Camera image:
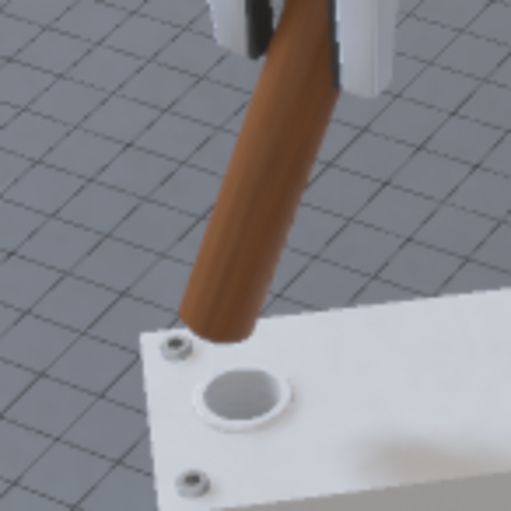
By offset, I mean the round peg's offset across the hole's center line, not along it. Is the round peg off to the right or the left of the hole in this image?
The left

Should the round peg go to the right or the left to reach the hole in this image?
The right

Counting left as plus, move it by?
-3.4 mm

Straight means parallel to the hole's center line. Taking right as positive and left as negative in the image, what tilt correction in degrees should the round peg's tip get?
20.5°

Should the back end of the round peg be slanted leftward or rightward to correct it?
It should be slanted leftward.

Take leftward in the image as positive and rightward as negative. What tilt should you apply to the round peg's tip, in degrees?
-20.5°

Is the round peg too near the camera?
Yes

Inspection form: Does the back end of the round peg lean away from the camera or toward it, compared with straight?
The back end leans 2.6° away from the camera.

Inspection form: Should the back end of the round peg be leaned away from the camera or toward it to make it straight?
The back end should be leaned 2.6° toward the camera.
